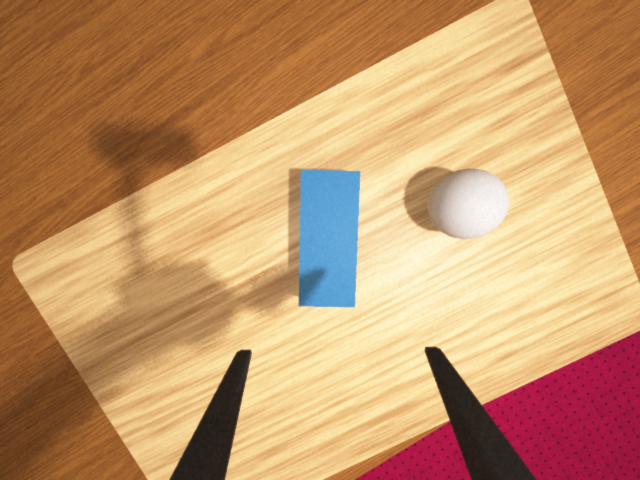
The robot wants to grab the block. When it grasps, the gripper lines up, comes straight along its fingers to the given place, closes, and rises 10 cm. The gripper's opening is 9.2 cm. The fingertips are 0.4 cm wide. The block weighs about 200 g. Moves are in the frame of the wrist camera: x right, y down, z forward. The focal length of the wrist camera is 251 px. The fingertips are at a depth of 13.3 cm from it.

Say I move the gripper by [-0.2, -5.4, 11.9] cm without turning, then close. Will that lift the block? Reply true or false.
true
